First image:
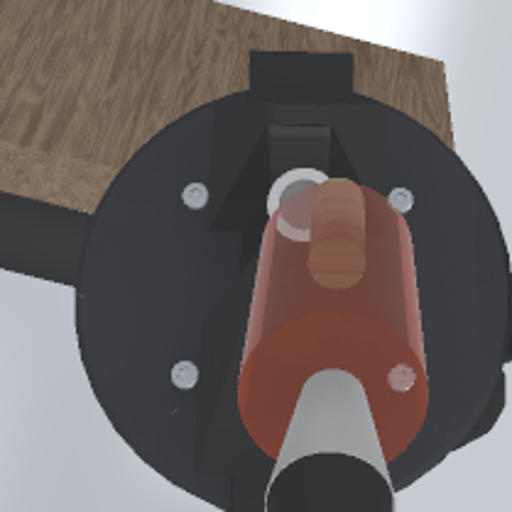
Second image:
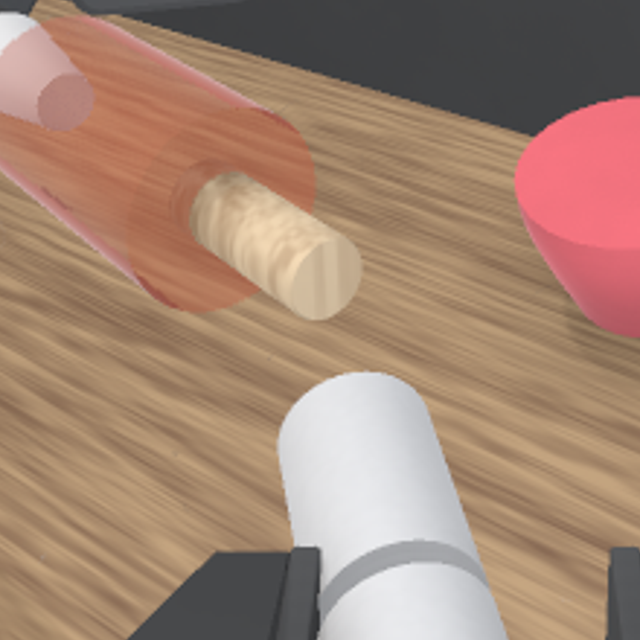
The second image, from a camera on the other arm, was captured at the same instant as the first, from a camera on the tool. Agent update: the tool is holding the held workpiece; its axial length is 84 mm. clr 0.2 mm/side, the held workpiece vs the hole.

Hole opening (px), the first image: [304, 204]
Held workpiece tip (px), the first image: [338, 200]
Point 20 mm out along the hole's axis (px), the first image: [305, 197]
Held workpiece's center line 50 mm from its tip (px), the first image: [330, 471]
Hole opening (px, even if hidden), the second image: [355, 438]
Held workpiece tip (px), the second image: [327, 279]
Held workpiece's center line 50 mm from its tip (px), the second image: [20, 71]
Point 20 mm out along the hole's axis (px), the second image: [309, 265]
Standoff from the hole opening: 11.4 mm
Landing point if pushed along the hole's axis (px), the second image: [356, 381]
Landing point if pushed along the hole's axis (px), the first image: [335, 203]
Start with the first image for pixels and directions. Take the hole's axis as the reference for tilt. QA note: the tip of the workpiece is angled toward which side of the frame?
Right
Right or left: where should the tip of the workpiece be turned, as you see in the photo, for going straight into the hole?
left
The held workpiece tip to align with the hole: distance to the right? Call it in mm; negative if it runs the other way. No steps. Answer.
-3.9
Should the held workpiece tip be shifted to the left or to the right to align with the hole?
Left
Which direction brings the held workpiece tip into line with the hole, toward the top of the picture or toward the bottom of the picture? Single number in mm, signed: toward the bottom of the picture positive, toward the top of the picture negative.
0.1
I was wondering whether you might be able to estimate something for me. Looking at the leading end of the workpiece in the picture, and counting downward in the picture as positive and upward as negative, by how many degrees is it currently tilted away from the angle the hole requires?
-26°
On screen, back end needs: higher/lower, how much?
Higher, 26°
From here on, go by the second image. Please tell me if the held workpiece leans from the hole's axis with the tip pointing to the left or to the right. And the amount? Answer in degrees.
Right, 26°
